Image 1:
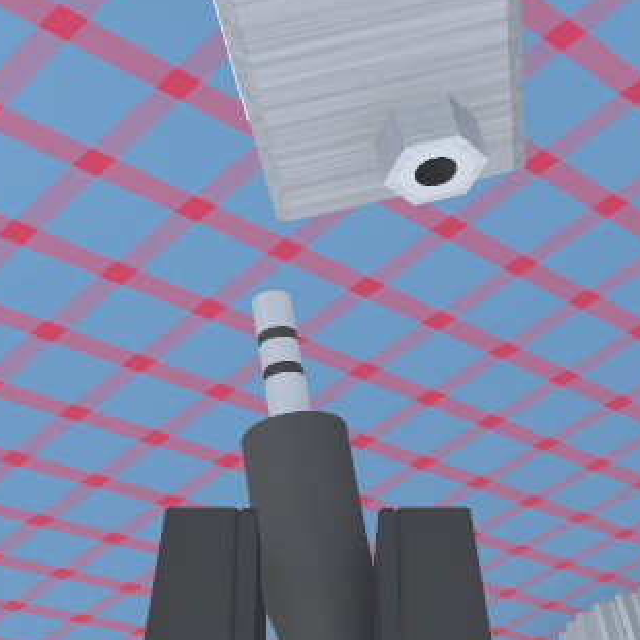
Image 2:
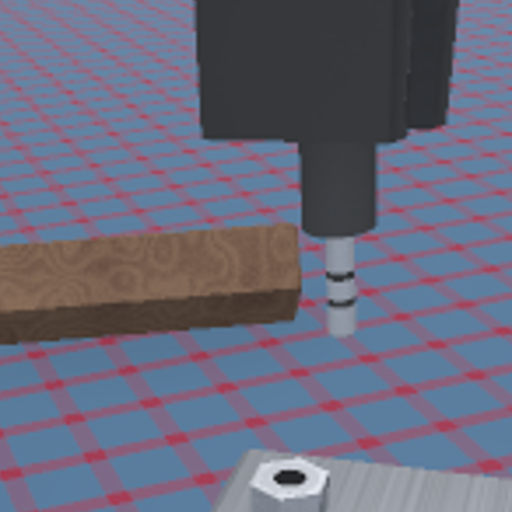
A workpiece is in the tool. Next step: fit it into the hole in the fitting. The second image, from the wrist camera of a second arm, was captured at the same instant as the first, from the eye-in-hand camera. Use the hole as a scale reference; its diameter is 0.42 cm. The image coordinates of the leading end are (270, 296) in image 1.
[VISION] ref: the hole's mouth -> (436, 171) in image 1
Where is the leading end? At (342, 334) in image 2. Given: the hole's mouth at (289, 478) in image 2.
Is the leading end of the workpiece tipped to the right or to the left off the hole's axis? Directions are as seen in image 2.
Right
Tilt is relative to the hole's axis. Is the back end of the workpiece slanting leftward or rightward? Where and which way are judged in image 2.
It slants leftward.
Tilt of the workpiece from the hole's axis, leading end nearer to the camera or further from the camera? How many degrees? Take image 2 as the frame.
Nearer, 2 deg
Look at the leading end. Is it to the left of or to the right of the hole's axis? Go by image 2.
Right
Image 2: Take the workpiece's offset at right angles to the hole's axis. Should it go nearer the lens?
Yes
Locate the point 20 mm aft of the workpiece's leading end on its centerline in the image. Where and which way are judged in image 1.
(304, 500)
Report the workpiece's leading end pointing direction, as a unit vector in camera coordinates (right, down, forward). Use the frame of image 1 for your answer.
[-0.16, -0.86, 0.48]
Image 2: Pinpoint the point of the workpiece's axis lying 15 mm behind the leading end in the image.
(339, 217)
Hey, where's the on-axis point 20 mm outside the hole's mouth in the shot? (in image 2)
(291, 328)
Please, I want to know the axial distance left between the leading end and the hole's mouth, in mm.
11.8 mm
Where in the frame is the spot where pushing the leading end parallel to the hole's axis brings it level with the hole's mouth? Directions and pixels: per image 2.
(338, 415)
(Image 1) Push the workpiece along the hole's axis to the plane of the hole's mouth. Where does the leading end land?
(252, 195)
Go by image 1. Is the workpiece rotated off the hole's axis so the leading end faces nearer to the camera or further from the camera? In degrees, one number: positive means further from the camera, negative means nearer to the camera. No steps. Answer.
-4
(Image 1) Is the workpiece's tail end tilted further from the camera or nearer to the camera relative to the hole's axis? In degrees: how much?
Further, 4 deg
